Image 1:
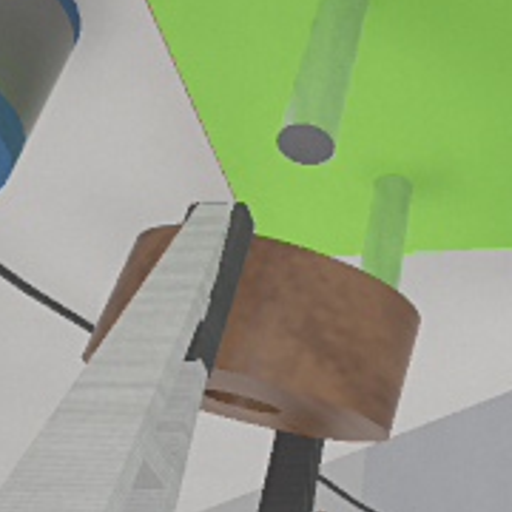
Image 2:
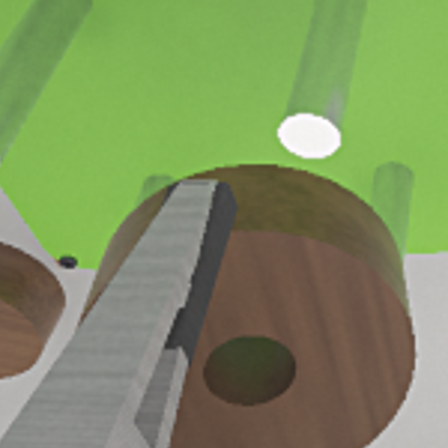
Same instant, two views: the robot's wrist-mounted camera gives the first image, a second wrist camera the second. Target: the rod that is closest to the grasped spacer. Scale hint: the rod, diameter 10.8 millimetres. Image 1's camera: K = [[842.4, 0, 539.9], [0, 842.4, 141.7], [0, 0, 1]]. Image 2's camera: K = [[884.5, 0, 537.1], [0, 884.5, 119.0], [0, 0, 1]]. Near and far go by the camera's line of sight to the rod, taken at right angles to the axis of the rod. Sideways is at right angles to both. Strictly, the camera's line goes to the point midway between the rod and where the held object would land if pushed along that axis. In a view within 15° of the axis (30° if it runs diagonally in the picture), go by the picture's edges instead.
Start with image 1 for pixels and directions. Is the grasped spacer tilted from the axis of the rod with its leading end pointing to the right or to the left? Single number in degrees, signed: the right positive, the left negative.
5
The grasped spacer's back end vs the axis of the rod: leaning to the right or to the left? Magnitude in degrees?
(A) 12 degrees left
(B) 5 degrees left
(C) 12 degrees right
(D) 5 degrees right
B
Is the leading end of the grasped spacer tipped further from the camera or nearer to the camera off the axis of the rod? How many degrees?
nearer, 20 degrees
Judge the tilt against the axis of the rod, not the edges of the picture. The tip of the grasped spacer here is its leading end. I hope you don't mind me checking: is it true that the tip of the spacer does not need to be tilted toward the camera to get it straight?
Yes
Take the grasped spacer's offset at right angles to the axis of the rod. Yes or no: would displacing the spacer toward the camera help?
No
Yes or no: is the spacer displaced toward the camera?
Yes
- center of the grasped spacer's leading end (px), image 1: (282, 286)
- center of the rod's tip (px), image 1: (305, 144)
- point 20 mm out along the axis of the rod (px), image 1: (284, 225)
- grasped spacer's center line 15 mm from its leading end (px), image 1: (248, 379)
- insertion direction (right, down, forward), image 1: [-0.02, -0.69, 0.73]
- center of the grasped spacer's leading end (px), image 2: (257, 291)
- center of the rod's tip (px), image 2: (309, 136)
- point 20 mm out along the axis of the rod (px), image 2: (289, 221)
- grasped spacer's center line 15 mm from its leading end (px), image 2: (251, 355)
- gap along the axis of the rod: 34 mm
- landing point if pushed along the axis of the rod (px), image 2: (296, 139)
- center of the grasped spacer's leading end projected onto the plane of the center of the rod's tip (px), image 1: (318, 141)
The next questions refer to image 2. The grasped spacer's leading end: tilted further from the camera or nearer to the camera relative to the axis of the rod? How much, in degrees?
further, 20 degrees
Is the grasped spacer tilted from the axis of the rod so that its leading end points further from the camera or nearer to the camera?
further
